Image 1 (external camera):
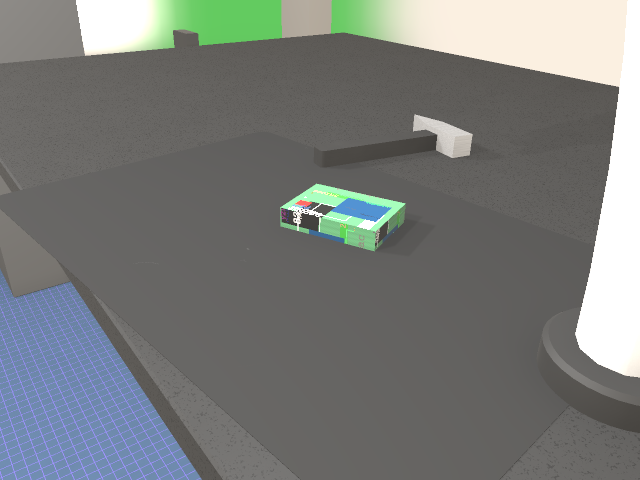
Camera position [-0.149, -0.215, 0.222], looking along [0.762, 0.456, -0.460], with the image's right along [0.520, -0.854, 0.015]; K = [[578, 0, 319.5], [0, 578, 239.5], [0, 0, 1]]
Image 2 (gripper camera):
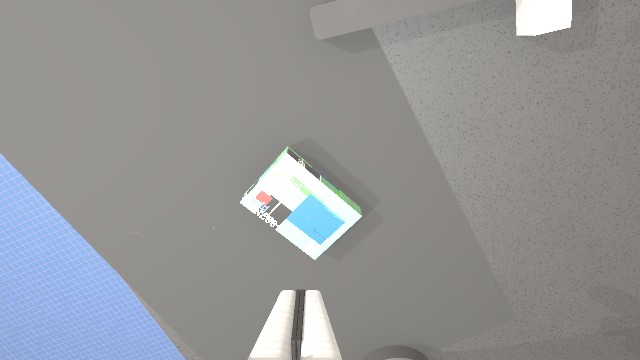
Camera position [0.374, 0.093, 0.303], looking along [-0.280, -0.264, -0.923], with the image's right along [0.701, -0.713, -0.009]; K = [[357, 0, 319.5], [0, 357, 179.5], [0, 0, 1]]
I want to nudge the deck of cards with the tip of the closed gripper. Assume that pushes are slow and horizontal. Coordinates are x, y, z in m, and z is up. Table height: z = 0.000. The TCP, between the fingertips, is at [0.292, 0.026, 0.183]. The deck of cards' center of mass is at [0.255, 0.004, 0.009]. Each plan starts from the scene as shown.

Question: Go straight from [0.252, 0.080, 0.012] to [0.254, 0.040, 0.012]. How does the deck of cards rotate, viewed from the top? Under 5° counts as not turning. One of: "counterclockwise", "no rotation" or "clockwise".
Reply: no rotation

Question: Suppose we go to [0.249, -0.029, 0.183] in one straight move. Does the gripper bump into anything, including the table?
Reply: No.

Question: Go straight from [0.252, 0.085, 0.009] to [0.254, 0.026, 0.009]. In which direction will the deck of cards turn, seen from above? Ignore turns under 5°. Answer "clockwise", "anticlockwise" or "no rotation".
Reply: no rotation

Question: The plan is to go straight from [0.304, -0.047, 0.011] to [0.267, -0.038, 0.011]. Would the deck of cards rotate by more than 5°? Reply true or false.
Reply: true

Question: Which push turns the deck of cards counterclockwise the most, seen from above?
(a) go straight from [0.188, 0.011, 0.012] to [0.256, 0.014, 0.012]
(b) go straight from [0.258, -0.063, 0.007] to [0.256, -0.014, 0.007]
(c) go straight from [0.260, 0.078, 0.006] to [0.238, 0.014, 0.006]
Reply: (c)

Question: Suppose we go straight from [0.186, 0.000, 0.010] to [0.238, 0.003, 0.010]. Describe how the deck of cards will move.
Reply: It slides along with almost no turn.

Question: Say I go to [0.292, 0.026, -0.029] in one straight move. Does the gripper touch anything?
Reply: Yes.

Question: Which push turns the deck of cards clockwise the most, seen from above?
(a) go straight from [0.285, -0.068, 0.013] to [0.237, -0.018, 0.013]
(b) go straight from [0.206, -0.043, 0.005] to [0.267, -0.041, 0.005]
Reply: (a)

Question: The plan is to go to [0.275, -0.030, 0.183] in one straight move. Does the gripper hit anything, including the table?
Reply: No
